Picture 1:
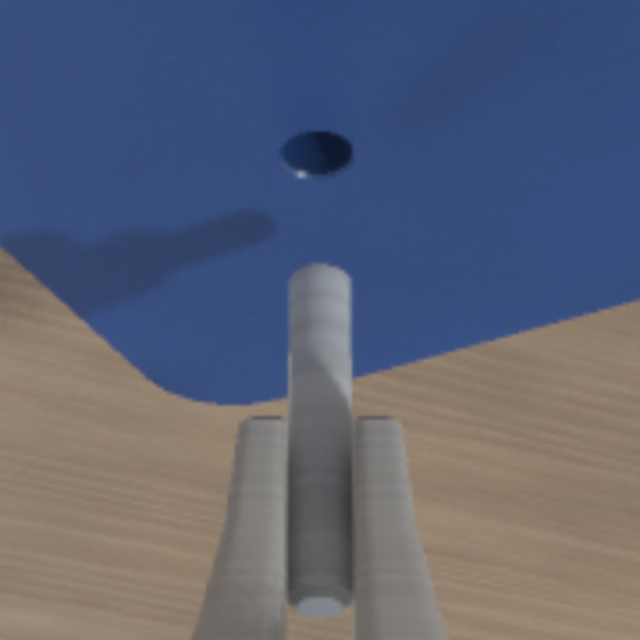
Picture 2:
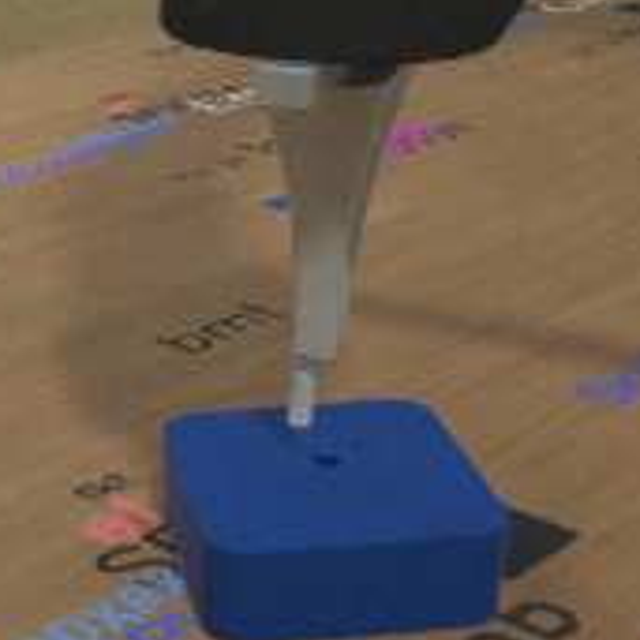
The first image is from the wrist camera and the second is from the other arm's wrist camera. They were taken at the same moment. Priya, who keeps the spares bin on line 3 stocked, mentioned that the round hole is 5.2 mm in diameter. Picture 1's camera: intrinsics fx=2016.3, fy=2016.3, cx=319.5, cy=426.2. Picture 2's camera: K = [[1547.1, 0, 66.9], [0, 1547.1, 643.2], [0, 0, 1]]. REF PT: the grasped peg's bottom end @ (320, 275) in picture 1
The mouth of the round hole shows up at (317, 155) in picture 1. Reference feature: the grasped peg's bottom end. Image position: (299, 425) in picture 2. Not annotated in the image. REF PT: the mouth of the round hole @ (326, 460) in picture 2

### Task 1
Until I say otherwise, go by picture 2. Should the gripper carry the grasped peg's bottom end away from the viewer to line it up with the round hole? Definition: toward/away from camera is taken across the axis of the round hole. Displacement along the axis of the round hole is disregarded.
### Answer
no

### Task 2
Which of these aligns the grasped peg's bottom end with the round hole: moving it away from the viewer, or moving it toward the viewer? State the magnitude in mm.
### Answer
1.1 mm toward
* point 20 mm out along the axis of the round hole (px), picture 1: (322, 388)
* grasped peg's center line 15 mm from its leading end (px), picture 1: (320, 447)
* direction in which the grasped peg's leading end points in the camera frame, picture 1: [0.00, -0.84, 0.54]
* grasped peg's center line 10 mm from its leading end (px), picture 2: (304, 377)
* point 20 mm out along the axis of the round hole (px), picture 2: (332, 364)
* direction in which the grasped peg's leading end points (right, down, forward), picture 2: [-0.01, 0.85, 0.53]
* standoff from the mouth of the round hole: 6.7 mm
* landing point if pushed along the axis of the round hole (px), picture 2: (298, 457)
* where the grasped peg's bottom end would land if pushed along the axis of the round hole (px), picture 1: (318, 202)
